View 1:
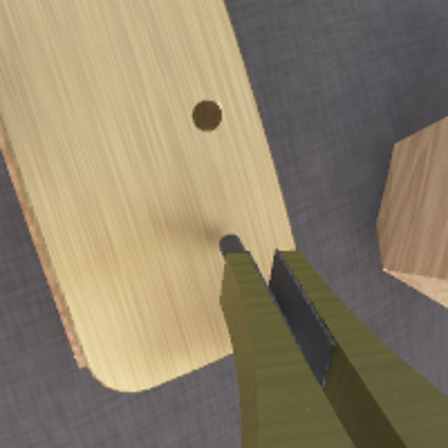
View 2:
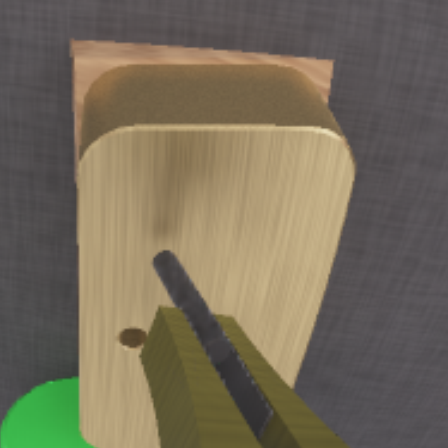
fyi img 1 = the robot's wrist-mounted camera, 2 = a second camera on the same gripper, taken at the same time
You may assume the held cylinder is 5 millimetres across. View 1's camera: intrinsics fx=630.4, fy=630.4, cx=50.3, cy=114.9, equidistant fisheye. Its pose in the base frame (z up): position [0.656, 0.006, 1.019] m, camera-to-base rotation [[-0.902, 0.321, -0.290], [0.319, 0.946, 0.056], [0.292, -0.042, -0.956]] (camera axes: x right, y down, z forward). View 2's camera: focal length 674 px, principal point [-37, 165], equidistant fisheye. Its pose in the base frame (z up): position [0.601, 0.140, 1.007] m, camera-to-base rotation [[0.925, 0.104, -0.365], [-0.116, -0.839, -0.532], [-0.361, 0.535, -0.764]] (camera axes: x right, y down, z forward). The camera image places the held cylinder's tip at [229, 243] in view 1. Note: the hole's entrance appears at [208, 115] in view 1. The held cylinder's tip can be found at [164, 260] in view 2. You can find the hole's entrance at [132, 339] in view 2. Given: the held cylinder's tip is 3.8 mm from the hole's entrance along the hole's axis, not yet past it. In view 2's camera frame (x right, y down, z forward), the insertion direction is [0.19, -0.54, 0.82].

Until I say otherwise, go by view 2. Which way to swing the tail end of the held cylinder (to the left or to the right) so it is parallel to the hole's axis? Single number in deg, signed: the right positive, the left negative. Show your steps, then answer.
Leading end at [164, 260]
30 mm back along its center line: [212, 342]
If it were straight, that would be at [170, 378]
The difference has a component of 41.3 px to the right
At about 6.09 px/mm, that's 41.3 / 6.09 = 6.8 mm
Its tail end leans asin(6.8 / 30) = 13° that way, so its leading end points to the left
Final answer: -13
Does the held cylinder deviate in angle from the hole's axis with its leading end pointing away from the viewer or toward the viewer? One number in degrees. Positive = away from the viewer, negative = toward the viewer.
13
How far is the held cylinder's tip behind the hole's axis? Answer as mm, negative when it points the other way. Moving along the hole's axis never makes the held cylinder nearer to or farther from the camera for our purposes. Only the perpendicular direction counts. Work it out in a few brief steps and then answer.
View 2: leading end at [164, 260], hole at [132, 339]
View 1: leading end at [229, 243], hole at [208, 115]
Let g be the gap along the axis, d the offset away from view 2's camera, and s the offset to the right in view 2
s ≈ 7.2 mm
In view 2 it looks -15.4 mm out along the axis: 0.74 g + 0.67 d - 0.02 s = -15.4
In view 1 it looks 27.3 mm across the axis (down is positive): -0.9 d + 0.44 s = 27.3
Solving: g = 3.7 mm, d = -26.8 mm
Final answer: -26.8
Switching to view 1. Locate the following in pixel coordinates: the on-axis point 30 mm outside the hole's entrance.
[270, 118]
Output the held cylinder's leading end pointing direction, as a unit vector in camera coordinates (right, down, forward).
[0.00, -0.31, 0.95]
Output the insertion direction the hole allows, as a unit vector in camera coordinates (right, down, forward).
[-0.12, -0.02, 0.99]
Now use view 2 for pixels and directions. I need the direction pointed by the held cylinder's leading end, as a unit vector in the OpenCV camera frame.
[0.00, -0.31, 0.95]
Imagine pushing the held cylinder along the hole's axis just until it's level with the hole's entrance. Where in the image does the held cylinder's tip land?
[163, 248]
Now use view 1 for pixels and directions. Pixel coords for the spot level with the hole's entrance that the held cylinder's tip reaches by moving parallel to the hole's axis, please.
[222, 239]
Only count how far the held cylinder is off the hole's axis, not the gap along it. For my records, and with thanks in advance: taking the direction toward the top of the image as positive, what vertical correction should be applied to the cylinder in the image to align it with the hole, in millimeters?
+25.1 mm
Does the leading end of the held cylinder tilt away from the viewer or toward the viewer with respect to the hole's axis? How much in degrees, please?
Unclear from this view: somewhere between 15° toward and 15° away. I'd look again from closer, or from another side.
